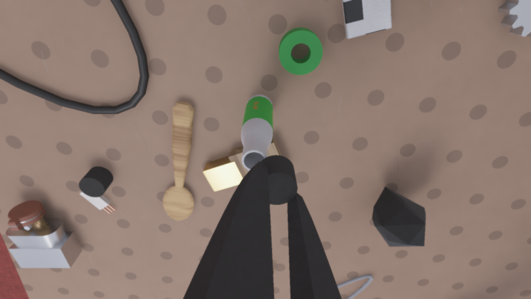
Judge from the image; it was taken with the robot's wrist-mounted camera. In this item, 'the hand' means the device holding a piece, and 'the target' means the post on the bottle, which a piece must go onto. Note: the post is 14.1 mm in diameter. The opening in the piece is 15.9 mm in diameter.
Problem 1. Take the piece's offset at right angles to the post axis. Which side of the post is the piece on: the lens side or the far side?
the far side
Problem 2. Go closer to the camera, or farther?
Closer.
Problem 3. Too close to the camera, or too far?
Too far.
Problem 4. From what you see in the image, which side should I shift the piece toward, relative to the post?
The left
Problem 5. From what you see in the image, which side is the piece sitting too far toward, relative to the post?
The right
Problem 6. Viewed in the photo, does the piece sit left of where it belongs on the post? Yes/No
No
